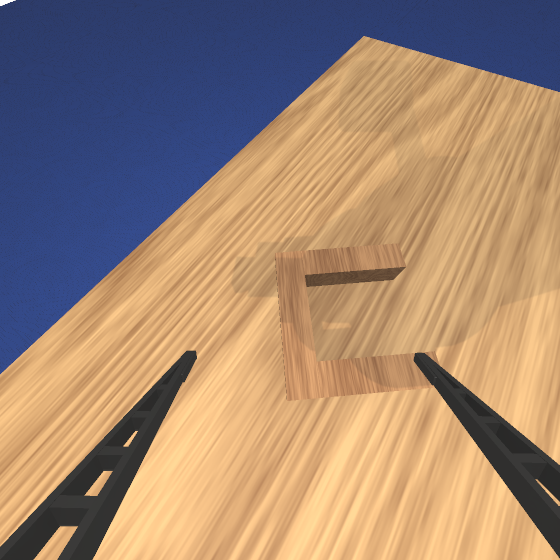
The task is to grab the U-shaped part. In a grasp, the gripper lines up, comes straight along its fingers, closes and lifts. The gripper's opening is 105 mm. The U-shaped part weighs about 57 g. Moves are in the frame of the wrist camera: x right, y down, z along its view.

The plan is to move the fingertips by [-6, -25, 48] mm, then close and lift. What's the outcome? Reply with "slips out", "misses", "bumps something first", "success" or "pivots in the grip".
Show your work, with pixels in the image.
Open fingertips: [211, 296] and [365, 297]
Their height above the table: 14 mm
Way in: clear.
The fingers overlap it by 14 mm from their tips.
Width at the pads: 19 mm
Once gripped, the pads press on it about 5° from head-on.
Weight: about 57 g
Center of mass: [333, 317]
The pads can hold that.
Answer: success
